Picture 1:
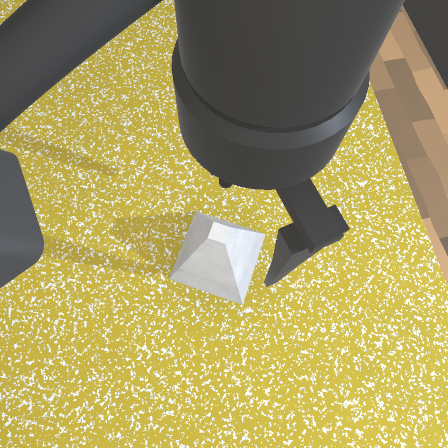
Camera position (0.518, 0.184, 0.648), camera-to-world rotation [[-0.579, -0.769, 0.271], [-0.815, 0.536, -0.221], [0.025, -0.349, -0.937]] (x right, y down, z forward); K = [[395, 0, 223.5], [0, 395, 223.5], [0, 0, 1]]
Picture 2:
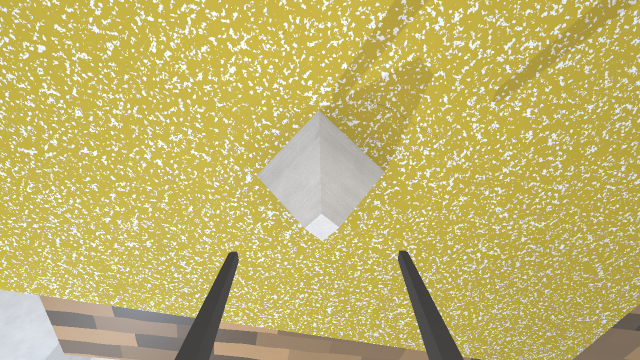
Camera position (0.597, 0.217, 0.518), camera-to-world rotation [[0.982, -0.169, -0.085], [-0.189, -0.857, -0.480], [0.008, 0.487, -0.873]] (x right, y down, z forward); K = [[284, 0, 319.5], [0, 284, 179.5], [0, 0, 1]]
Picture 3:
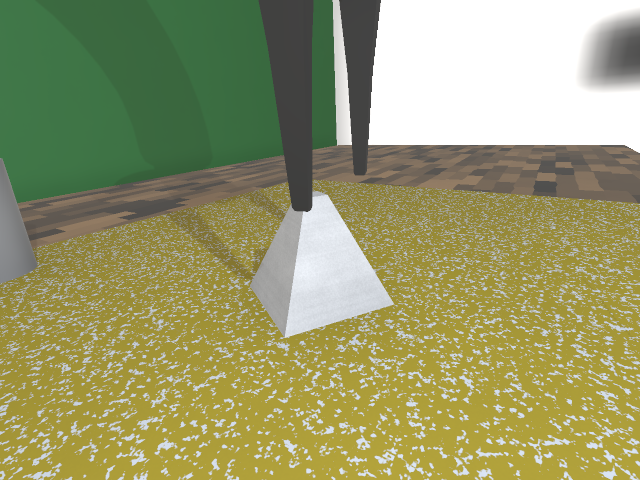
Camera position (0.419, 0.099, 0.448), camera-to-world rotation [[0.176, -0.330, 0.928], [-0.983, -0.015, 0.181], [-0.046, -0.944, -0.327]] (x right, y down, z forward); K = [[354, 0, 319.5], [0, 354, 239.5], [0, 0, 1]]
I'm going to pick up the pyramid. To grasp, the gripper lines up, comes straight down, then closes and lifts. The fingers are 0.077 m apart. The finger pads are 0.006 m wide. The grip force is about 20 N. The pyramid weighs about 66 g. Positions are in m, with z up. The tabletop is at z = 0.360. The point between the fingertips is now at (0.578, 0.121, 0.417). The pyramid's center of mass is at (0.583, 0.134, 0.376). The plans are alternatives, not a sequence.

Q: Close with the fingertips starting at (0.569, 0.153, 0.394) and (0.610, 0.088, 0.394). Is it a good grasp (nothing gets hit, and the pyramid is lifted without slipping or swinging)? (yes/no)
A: yes

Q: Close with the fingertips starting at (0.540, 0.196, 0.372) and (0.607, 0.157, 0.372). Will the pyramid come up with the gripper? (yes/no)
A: no

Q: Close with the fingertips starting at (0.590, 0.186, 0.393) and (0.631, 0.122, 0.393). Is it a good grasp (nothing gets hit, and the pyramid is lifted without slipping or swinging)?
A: No.

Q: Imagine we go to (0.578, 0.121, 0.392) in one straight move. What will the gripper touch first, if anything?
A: Nothing

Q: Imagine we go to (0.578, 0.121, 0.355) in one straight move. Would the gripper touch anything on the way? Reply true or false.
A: true

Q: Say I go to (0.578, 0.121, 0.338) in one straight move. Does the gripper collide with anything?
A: Yes.

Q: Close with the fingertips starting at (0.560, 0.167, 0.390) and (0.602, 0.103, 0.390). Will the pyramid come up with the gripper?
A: Yes

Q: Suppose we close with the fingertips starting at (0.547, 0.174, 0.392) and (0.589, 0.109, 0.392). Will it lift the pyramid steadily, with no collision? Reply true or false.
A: true

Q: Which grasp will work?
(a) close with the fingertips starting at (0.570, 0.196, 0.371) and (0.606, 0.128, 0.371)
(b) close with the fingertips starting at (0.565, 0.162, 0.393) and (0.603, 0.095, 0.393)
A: (b)
